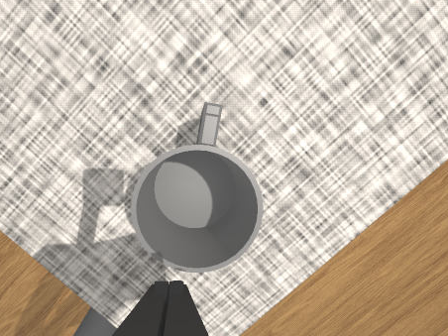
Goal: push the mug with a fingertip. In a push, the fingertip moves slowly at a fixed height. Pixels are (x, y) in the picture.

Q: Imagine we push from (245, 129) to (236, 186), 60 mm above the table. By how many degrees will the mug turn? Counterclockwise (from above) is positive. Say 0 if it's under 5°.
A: -24
